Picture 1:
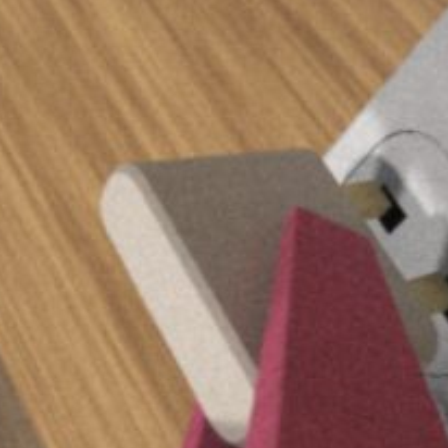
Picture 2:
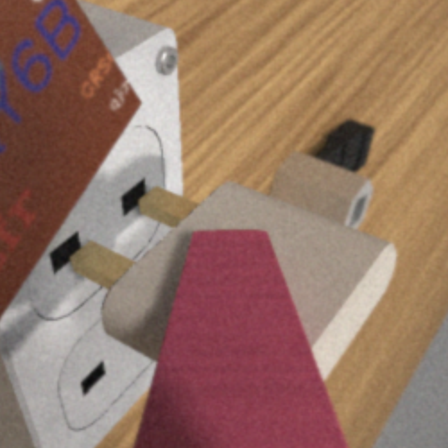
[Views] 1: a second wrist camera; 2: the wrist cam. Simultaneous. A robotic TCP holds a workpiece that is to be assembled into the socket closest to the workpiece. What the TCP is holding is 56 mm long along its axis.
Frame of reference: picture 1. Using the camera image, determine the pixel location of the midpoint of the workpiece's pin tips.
[410, 243]

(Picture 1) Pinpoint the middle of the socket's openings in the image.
[417, 254]

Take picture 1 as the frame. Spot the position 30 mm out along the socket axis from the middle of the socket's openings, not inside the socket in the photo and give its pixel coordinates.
[313, 278]

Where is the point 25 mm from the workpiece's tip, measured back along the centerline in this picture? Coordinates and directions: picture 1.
[320, 265]

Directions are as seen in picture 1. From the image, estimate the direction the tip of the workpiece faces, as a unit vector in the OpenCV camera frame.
[0.71, -0.14, 0.68]

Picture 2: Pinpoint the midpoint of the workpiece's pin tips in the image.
[115, 225]

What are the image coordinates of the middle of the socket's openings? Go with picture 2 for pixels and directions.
[101, 223]

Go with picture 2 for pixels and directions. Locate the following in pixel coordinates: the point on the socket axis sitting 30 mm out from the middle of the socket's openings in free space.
[215, 280]

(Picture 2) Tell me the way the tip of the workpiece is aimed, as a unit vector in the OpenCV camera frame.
[-0.82, -0.37, 0.44]

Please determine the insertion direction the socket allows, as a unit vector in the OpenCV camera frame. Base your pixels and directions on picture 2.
[-0.82, -0.39, 0.41]

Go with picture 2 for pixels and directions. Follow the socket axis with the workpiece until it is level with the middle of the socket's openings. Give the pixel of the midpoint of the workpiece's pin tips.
[108, 222]

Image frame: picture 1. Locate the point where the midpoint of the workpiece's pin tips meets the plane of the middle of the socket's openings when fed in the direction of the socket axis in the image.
[415, 242]

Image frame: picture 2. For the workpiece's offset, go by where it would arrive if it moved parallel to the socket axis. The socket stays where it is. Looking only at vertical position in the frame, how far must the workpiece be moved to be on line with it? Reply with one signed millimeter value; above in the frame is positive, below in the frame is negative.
-0.9 mm

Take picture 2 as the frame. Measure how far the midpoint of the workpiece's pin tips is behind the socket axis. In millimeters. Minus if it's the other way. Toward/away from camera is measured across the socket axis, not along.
2.2

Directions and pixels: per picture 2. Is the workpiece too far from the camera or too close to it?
Too far from the camera, by 2.2 mm.

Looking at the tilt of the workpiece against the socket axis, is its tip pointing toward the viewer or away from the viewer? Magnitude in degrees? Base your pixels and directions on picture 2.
2° away

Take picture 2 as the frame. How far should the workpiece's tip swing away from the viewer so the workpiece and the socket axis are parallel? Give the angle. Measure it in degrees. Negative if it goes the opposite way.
-2

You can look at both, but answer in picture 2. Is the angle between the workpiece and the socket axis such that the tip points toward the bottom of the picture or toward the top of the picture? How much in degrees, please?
1° down

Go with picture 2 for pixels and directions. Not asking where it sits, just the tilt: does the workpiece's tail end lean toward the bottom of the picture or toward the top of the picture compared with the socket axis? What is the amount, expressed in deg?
1° up
